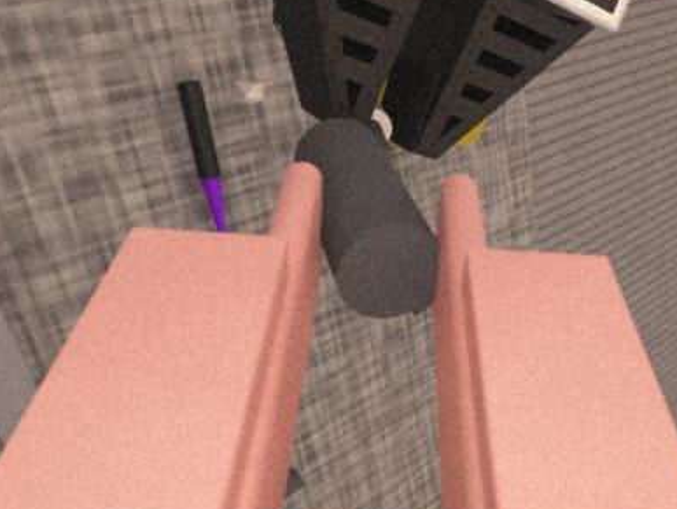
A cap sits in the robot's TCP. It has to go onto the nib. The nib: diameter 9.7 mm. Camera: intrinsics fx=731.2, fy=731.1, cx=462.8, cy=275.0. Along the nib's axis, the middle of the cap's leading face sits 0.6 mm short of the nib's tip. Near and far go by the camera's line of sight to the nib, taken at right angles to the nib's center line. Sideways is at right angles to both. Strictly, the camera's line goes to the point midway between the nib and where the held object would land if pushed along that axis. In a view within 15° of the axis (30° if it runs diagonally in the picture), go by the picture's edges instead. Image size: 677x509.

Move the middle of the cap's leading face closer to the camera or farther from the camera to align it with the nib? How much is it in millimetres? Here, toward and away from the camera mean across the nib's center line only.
farther, 4.6 mm
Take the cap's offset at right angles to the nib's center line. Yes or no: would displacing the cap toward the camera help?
No
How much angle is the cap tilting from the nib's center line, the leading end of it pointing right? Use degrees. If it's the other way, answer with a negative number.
1
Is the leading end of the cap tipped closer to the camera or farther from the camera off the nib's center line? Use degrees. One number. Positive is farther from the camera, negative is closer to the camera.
3
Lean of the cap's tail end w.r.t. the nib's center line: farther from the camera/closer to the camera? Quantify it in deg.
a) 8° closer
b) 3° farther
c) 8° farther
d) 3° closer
d
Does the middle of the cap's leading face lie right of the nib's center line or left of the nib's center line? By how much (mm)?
left, 7.1 mm
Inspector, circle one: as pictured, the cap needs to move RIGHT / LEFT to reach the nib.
Right
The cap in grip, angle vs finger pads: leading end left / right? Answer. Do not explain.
left
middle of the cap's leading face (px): [337, 158]
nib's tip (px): [385, 156]
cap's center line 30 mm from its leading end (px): [381, 252]
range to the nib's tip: 12.9 cm
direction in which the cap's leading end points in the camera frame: [-0.33, -0.55, 0.77]
